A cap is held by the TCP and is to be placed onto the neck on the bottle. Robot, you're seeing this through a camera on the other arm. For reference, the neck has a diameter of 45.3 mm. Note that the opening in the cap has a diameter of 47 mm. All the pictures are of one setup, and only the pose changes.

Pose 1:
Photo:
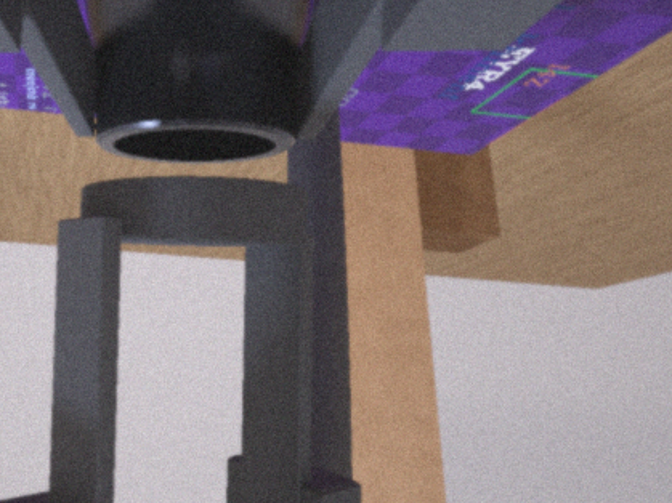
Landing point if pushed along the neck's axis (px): [193, 147]

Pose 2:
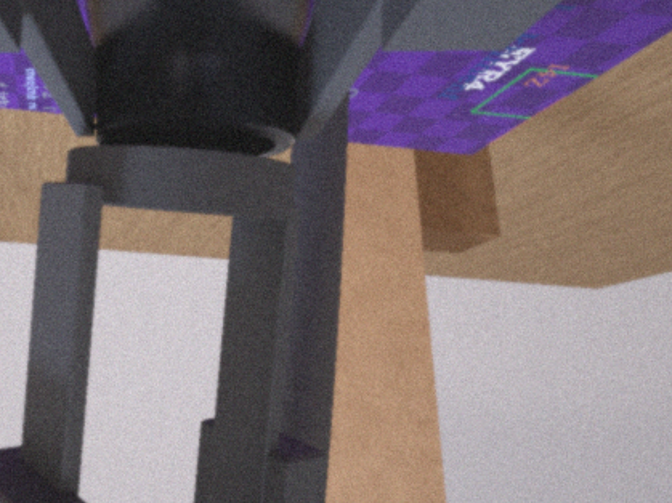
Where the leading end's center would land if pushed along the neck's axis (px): [180, 145]

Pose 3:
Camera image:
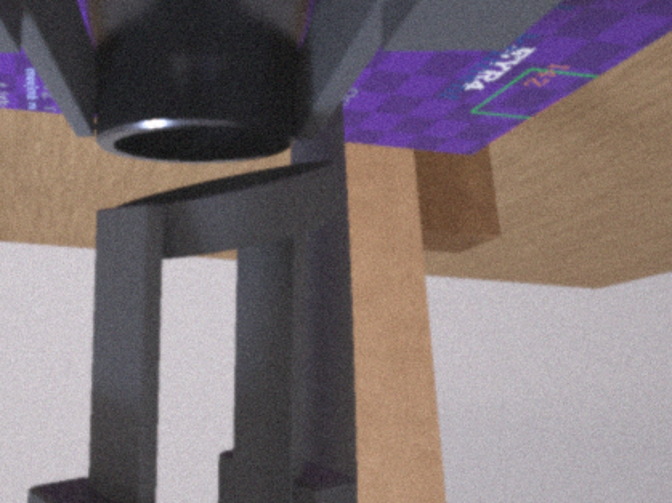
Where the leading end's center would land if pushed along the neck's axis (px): [221, 149]

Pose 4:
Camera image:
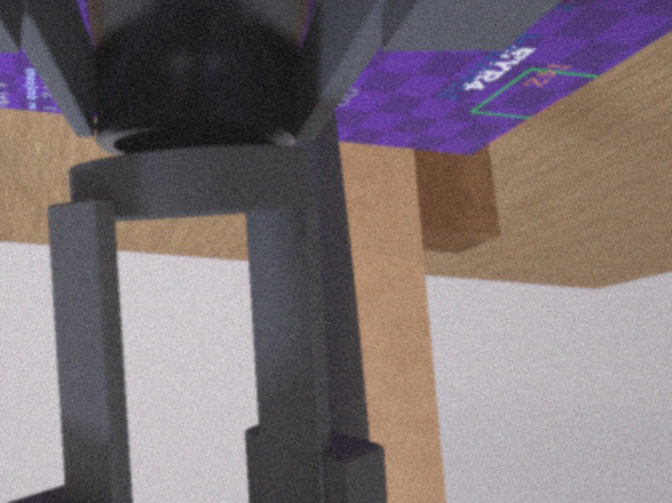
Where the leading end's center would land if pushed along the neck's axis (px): [186, 140]

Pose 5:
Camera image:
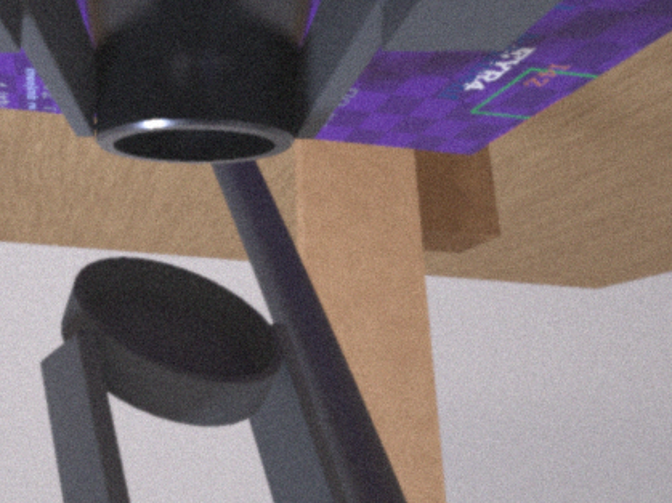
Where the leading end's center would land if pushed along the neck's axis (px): [183, 149]

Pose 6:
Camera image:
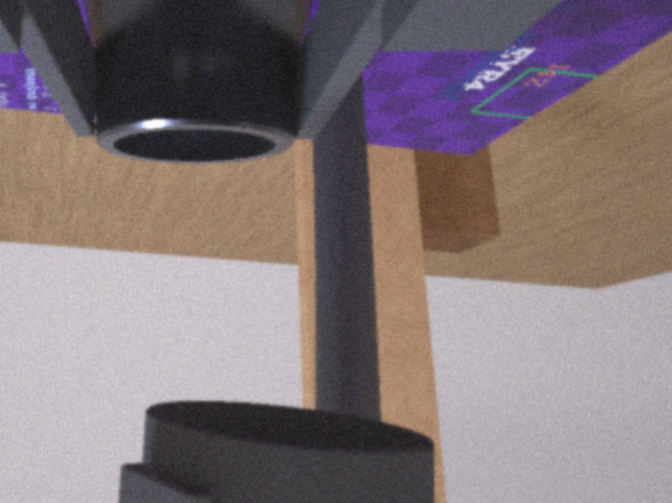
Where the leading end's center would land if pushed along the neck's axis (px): [286, 124]
